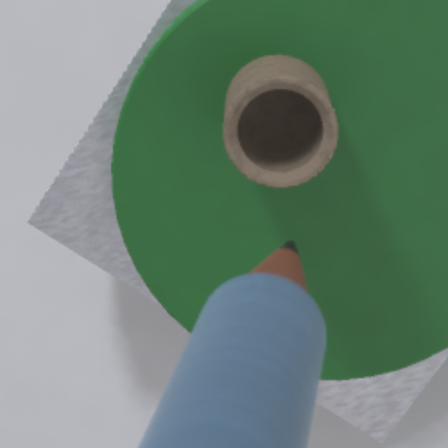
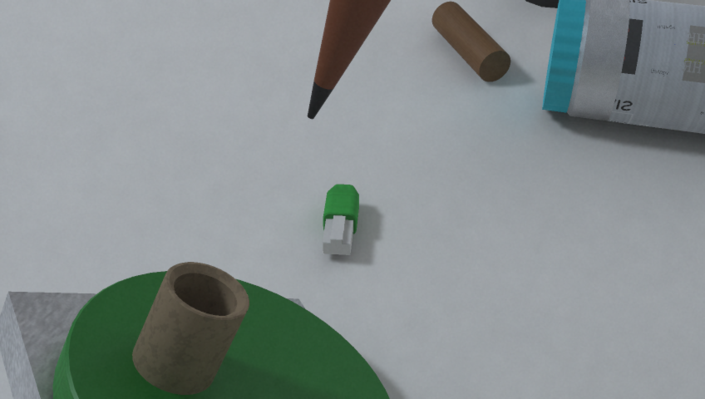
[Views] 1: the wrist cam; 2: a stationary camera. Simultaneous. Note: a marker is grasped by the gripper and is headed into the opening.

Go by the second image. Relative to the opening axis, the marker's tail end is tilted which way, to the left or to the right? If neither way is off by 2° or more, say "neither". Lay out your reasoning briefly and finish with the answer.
Leading end at (310, 117)
30 mm back along its center line: (352, 13)
If it were straight, that would be at (360, 11)
The difference has a component of 6.3 px to the left
At about 4.19 px/mm, that's 6.3 / 4.19 = 1.5 mm
Its tail end leans asin(1.5 / 30) = 3° that way, so its leading end points to the right
=> left
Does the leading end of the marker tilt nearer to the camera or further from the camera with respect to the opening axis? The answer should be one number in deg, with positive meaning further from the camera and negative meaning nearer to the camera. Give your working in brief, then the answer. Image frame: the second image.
If it were straight, the marker would be seen about 70° from end-on
It's seen about 62° from end-on
Its tail end leans 70 - 62 = 8° nearer to the camera, so its leading end points further from the camera
=> 8
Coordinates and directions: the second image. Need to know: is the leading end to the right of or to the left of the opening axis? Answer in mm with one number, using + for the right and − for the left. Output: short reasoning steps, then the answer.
Leading end at (310, 117), opening at (208, 289)
Gap along the axis ≈ 61.5 mm
Pushed straight in, it lands at (224, 300)
Its miss has a component of 19.2 px to the right
Scale that way ≈ 3.51 px/mm
Offset = 19.2 / 3.51 = 5.5 mm
=> 5.5
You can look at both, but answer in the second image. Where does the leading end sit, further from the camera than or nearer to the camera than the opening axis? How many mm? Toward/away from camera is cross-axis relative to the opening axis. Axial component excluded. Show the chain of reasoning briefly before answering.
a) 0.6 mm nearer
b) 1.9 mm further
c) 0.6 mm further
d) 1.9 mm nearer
The second image: leading end at (310, 117), opening at (208, 289)
The first image: leading end at (290, 245), opening at (280, 132)
Let g be the gap along the axis, d the offset away from the second image's camera, and s the offset to the right in the second image
s ≈ 5.5 mm
In the second image it looks 50.2 mm out along the axis: 0.83 g + 0.55 d - 0.01 s = 50.2
In the first image it looks -0.7 mm across the axis (right is positive): 0.98 d + 0.22 s = -0.7
Solving: g = 61.8 mm, d = -1.9 mm
=> d
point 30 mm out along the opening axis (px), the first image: (284, 167)
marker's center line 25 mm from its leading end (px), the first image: (274, 295)
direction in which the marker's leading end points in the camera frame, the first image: [0.18, -0.20, 0.96]
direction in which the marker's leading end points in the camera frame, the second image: [-0.36, 0.77, 0.52]
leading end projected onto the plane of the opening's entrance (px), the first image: (280, 158)
